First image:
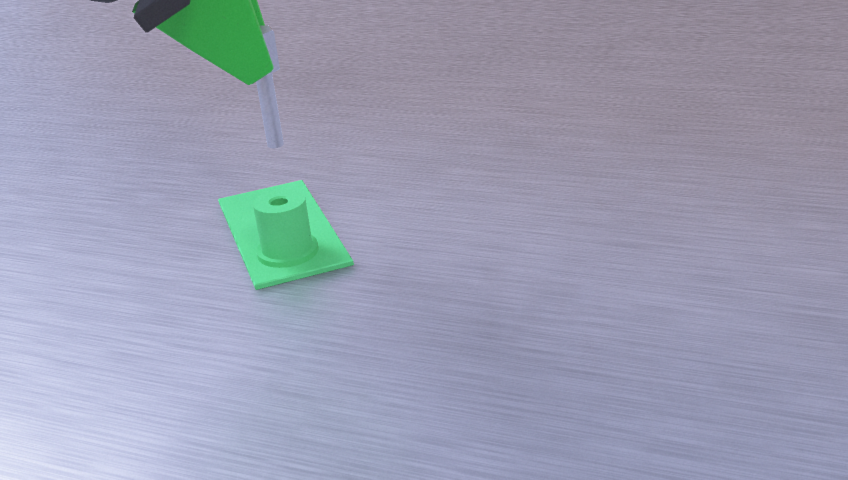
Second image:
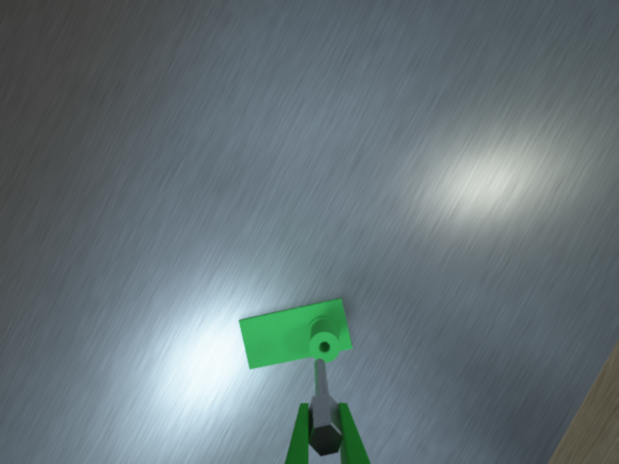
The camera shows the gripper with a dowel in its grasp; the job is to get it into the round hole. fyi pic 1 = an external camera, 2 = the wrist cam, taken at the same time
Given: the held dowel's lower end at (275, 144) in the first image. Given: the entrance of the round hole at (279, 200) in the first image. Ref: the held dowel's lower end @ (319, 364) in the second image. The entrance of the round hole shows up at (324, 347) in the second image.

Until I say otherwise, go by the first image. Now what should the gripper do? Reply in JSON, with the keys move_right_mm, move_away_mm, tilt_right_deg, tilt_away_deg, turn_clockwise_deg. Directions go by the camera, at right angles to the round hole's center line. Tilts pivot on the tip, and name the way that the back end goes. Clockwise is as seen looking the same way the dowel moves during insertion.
{"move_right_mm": -2.2, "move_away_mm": -3.0, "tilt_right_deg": 0, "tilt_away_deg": 2, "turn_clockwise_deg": 0}
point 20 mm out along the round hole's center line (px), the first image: (270, 152)
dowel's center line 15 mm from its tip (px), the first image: (269, 107)
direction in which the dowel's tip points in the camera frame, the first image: [0.07, 0.85, 0.52]
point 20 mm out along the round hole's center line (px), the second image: (325, 366)
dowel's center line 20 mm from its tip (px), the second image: (321, 390)
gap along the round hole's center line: 21.4 mm
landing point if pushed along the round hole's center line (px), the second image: (319, 344)
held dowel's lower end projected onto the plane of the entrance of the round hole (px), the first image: (284, 196)
